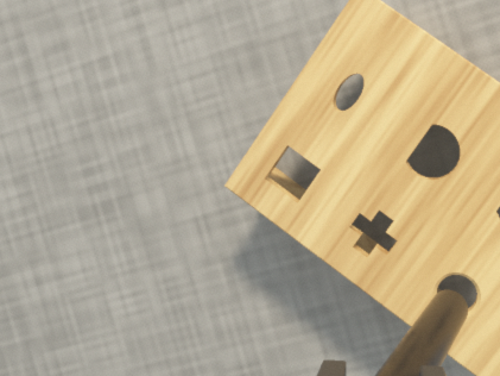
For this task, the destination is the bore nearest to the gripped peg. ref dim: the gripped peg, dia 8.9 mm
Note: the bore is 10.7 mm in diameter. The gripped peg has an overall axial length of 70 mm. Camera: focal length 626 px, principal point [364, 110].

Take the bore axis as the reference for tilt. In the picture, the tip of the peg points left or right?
right

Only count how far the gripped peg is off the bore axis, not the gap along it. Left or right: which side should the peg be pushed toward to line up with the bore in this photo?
right

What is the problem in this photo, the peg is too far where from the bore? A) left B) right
A

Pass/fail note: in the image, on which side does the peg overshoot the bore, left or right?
Left

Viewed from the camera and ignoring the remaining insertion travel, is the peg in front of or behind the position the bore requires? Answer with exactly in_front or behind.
in_front

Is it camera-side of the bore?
Yes.
